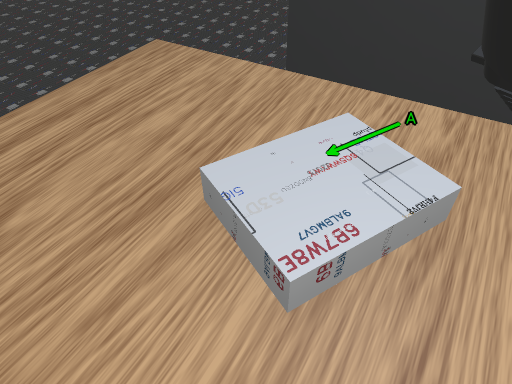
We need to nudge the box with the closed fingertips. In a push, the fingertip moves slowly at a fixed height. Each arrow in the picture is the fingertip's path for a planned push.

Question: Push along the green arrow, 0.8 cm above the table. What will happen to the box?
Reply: It slides, and turns counterclockwise by about 15° (seen from above).
